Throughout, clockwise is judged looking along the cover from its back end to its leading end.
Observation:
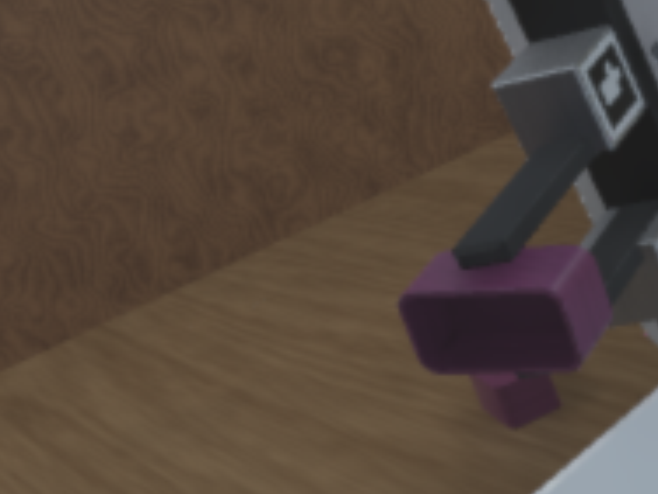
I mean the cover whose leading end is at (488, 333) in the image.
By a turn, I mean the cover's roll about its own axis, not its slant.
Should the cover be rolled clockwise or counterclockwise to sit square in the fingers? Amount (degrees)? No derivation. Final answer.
Clockwise, 8°

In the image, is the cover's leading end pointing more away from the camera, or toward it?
Toward

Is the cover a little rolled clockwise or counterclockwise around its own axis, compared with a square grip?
Counterclockwise
